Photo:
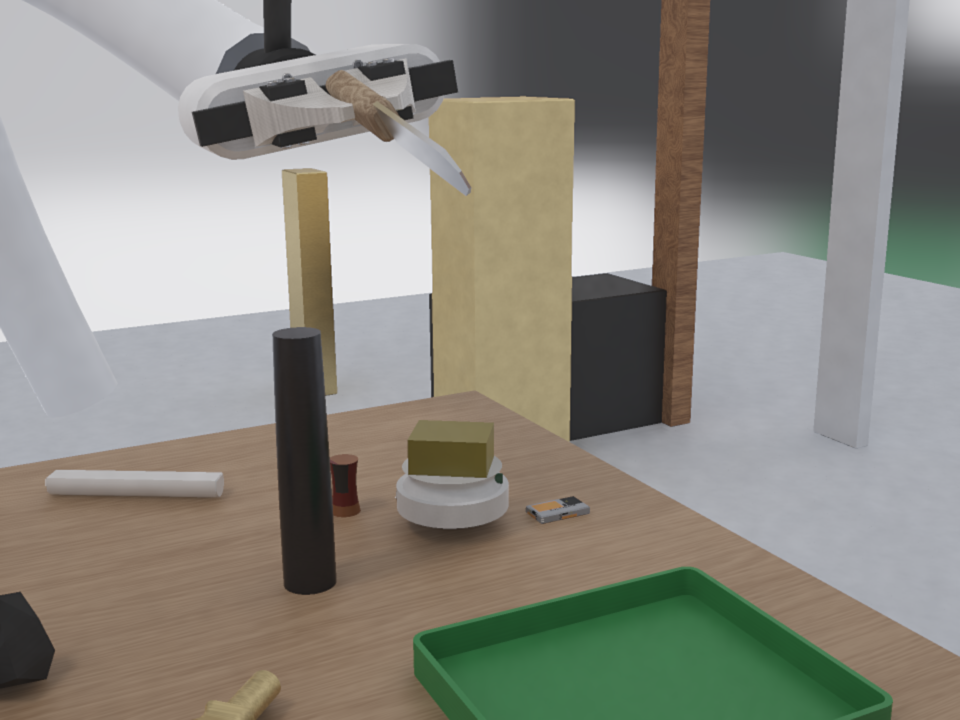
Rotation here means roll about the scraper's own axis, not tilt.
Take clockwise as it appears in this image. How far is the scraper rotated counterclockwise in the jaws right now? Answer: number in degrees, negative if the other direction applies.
25

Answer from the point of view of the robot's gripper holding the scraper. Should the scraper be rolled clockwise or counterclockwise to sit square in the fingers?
counterclockwise

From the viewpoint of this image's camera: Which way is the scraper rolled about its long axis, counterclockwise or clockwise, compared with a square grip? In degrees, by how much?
counterclockwise, 25 degrees

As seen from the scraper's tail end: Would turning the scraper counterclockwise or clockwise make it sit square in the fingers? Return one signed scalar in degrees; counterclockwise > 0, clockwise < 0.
25

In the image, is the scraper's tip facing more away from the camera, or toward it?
toward
